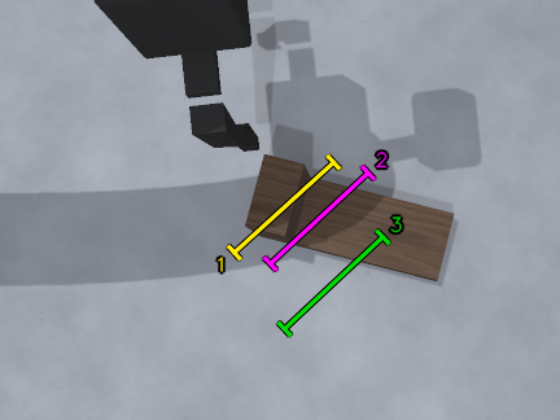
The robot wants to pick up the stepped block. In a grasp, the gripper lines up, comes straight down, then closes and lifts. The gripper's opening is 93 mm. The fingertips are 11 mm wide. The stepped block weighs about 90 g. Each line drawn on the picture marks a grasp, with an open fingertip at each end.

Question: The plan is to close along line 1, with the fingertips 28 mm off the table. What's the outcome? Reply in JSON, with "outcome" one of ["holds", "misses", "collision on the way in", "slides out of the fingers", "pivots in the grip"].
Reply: {"outcome": "holds"}
